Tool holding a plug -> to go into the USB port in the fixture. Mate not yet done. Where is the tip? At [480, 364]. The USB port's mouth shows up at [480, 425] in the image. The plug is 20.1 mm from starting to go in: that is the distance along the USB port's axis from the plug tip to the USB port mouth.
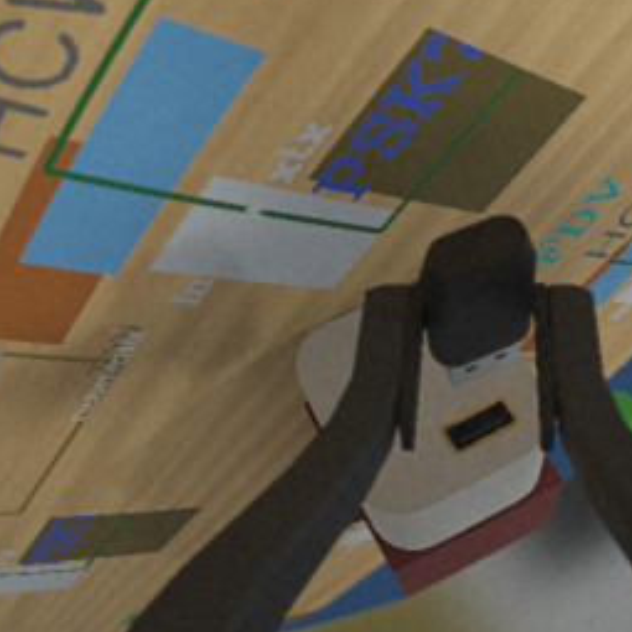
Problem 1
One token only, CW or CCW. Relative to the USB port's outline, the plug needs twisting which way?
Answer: CCW
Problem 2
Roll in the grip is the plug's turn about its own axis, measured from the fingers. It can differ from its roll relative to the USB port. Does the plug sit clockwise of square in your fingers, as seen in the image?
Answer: No
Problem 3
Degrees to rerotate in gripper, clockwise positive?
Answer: +25°
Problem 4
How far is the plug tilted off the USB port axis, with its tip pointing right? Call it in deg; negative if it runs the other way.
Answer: +1
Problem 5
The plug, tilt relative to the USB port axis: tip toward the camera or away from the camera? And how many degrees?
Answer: away, 1 degree
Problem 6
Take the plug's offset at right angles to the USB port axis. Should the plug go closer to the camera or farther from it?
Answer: Closer
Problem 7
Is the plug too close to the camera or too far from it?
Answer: Too far
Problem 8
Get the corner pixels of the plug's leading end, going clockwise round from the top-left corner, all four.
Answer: [442, 367], [507, 340], [518, 361], [453, 389]
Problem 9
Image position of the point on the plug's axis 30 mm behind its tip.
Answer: [478, 280]
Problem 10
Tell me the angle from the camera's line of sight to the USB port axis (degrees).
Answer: 19 degrees
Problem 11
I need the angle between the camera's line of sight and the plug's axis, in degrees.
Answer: 23 degrees
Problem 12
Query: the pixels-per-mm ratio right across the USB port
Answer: 5.4
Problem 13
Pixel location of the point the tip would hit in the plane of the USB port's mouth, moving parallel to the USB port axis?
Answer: [480, 406]
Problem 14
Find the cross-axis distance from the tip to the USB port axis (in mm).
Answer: 4.0 mm
